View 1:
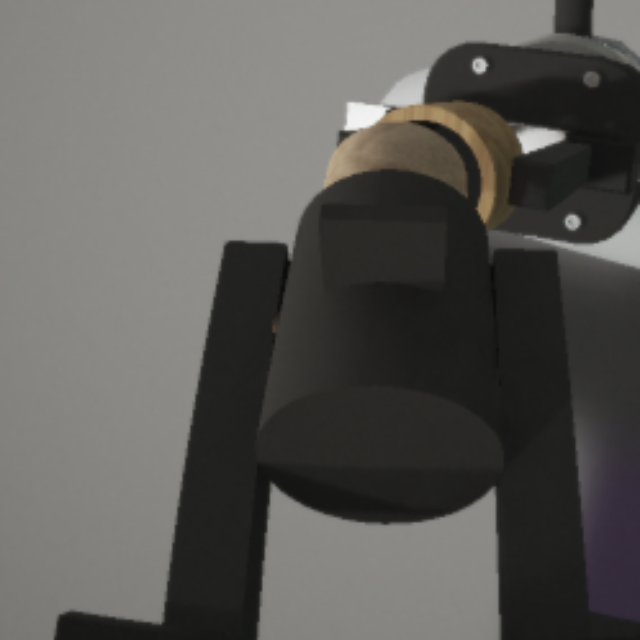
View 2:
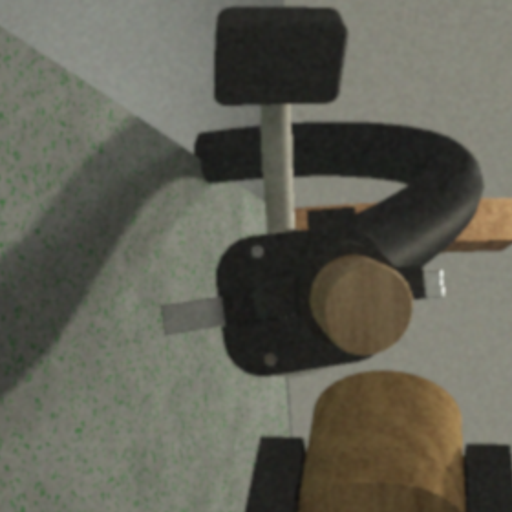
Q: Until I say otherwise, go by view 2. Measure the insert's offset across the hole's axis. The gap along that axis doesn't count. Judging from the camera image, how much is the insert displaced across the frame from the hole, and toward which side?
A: 6 mm toward the left
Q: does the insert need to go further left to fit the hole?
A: no
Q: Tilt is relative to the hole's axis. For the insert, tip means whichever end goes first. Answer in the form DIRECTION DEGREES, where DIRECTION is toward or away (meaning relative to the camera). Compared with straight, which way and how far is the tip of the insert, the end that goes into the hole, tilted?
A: toward 30
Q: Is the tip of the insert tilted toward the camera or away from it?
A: toward
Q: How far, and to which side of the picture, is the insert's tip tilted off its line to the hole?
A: 18° to the right
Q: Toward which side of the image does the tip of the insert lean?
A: Right
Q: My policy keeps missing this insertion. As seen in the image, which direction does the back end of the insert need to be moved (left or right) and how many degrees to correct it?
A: Right, 18 degrees
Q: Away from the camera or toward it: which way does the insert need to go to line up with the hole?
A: away
